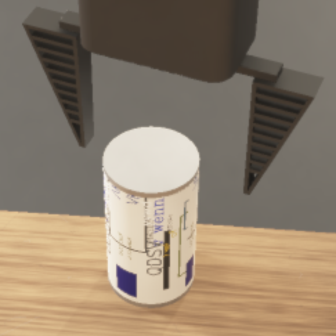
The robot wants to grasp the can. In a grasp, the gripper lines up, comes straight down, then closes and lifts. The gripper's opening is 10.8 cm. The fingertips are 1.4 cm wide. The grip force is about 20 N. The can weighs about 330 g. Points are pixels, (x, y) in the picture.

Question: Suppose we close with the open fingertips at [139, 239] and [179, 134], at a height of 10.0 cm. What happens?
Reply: It's held firmly, and lifts cleanly.
